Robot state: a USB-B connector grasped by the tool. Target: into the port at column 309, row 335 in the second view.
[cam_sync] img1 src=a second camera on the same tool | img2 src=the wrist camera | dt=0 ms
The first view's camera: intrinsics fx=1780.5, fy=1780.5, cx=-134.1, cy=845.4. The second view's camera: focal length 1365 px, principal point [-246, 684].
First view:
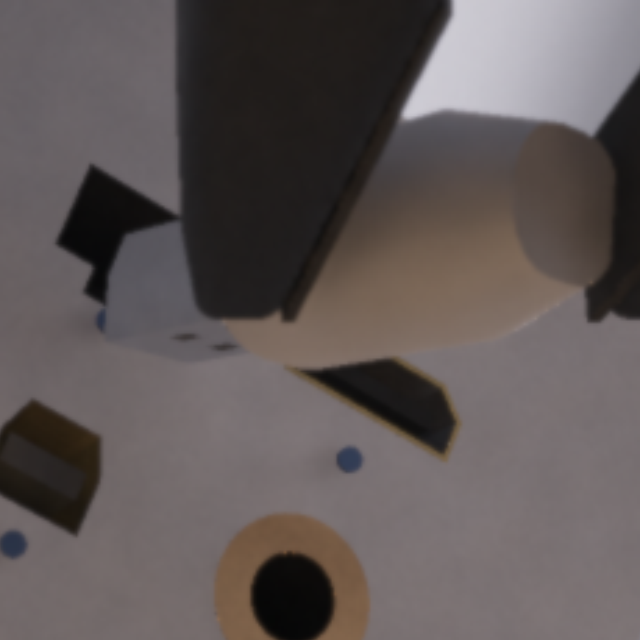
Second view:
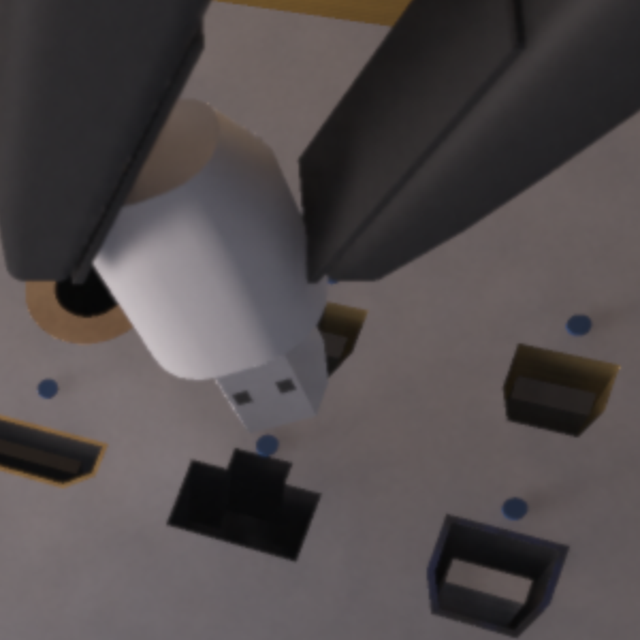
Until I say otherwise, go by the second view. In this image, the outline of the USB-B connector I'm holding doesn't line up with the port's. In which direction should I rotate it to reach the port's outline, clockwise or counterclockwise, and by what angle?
Clockwise, 23.2°.
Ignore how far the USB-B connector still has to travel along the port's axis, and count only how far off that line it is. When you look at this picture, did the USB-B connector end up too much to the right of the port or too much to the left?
left
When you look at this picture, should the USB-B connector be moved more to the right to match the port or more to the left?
right
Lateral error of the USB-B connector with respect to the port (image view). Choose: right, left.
Left
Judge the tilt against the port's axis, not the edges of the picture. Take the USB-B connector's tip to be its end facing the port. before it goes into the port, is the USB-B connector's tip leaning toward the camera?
yes
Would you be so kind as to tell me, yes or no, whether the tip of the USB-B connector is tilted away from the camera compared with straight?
No
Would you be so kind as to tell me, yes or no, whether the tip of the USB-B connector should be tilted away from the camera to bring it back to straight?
Yes
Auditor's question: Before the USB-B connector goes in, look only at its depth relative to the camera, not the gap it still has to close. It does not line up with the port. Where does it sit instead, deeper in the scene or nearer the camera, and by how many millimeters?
Nearer the camera, 10 mm
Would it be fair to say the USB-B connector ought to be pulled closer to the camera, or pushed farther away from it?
pushed
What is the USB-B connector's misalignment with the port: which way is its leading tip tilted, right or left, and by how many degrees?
Right, 20.5 degrees
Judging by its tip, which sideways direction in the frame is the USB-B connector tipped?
Right
